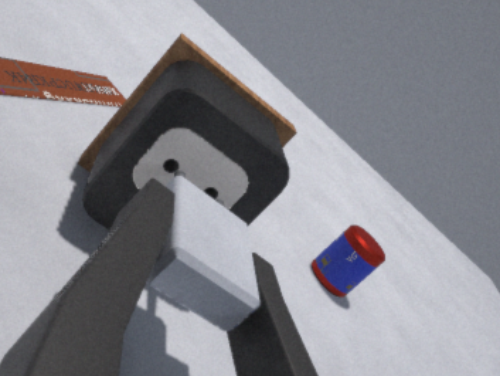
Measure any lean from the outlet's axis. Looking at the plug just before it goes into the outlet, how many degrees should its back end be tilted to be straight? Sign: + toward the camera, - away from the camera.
+1.8°

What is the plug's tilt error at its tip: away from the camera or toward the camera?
The tip is off by 1.8° toward the camera.

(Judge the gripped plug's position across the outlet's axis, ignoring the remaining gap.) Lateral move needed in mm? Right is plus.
-3 mm

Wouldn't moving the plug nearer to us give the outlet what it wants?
Yes
